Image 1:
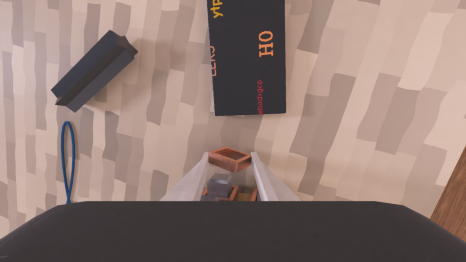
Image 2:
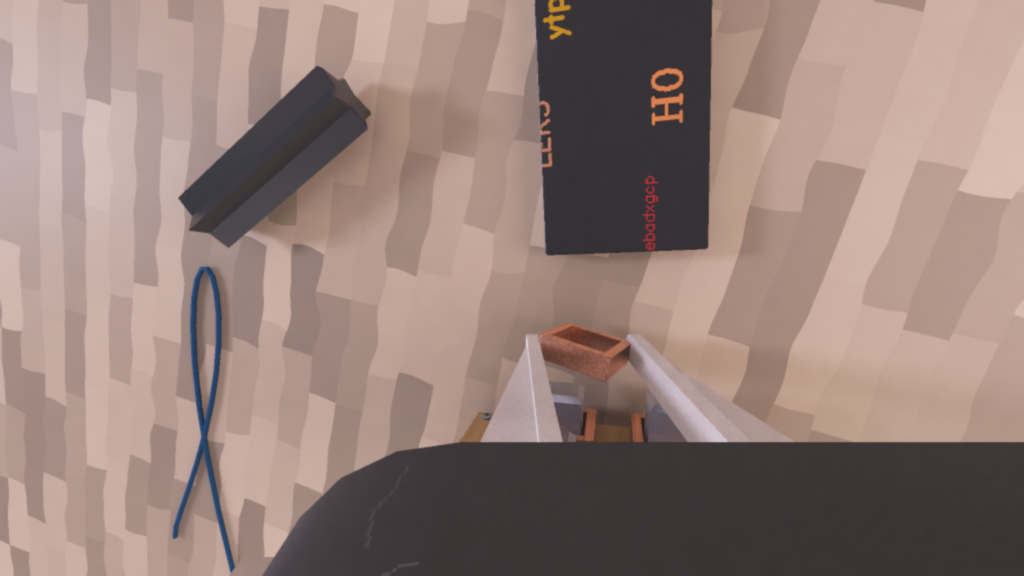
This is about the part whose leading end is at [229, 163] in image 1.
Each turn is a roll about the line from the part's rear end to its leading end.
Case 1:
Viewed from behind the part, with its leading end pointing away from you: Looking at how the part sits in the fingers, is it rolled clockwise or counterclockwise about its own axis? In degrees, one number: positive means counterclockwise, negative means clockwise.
-31
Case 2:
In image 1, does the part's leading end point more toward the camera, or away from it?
away
